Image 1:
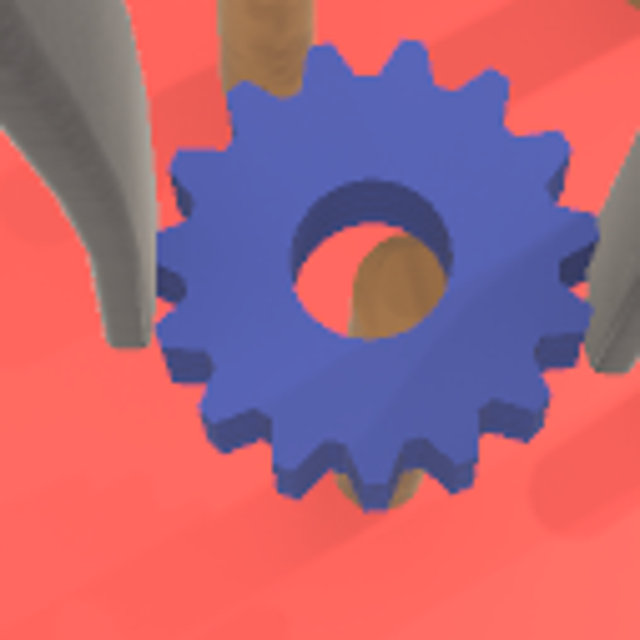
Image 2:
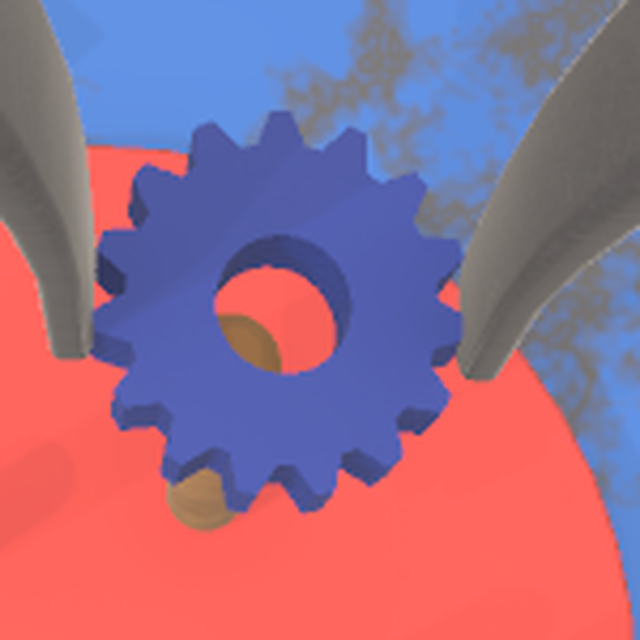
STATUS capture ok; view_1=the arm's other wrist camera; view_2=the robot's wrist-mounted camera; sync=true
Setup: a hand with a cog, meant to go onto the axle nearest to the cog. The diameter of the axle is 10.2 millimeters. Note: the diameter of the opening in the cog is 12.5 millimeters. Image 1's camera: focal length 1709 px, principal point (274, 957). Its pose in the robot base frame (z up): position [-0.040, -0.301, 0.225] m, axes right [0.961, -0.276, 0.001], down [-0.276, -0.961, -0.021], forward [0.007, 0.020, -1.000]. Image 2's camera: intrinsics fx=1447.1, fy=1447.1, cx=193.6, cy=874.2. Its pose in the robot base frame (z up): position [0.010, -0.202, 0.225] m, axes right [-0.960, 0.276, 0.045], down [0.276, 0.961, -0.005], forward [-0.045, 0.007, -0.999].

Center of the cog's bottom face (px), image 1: (371, 300)
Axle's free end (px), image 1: (415, 283)
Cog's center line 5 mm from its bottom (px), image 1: (370, 272)
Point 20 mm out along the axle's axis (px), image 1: (439, 164)
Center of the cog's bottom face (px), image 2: (271, 333)
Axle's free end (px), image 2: (231, 357)
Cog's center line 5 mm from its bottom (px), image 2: (279, 313)
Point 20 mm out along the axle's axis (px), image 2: (248, 269)
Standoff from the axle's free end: 1.2 mm
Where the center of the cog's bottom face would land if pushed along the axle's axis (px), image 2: (269, 338)
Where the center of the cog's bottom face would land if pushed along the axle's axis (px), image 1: (370, 306)
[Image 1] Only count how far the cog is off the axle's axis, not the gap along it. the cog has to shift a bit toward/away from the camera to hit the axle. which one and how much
away, 2.5 mm
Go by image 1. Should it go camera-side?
No.
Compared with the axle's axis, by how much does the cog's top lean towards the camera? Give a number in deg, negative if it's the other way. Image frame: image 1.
-1
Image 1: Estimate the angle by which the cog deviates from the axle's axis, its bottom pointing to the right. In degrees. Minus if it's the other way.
4
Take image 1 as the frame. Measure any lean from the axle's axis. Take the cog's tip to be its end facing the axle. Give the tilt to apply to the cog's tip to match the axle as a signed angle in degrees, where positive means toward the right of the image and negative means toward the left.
-4°
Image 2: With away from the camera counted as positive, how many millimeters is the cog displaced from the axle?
2.7 mm
